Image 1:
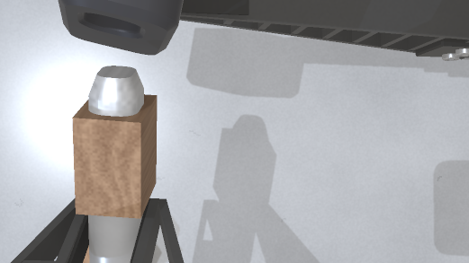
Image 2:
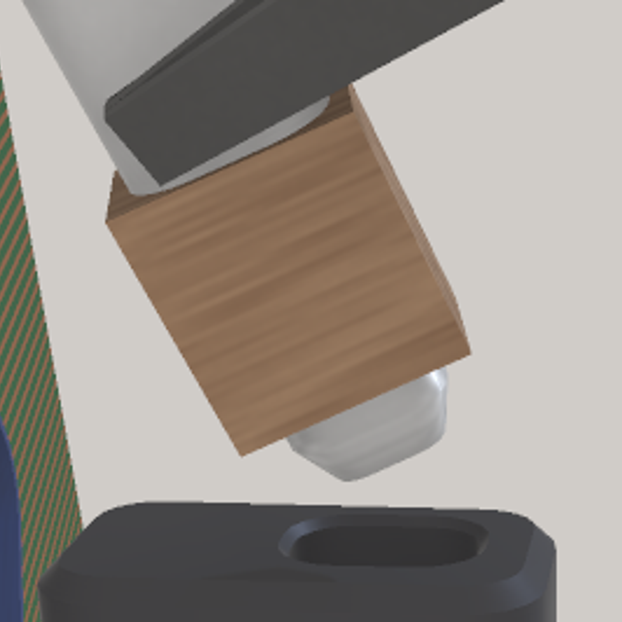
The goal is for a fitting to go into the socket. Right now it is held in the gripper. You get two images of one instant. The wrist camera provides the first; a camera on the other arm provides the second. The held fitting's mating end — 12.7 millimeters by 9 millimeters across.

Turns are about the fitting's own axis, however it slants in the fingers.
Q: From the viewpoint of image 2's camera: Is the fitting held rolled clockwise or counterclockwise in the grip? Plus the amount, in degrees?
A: counterclockwise, 0.4°
